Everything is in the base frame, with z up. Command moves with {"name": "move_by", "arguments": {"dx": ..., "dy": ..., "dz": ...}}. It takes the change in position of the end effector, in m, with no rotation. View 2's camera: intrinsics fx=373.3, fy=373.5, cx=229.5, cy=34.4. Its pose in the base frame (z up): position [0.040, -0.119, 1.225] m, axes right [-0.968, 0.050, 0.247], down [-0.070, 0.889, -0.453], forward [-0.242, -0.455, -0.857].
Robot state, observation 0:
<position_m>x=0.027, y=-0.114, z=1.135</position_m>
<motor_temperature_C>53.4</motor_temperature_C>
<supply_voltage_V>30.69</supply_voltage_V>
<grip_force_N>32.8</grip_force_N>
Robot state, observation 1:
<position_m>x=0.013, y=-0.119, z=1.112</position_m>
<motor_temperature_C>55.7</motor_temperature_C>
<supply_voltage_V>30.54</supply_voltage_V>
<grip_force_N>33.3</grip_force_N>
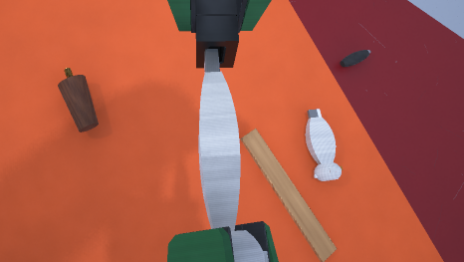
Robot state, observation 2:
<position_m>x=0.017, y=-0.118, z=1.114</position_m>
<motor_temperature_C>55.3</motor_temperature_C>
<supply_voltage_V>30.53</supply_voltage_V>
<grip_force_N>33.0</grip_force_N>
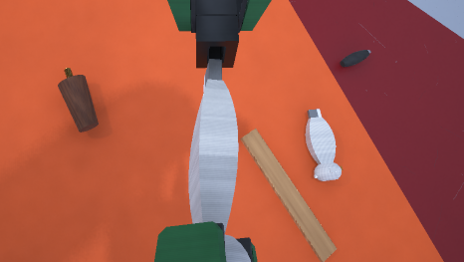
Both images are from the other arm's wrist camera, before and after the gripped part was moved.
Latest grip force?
33.0 N
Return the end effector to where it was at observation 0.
{"name": "move_by", "arguments": {"dx": 0.010, "dy": 0.004, "dz": 0.021}}
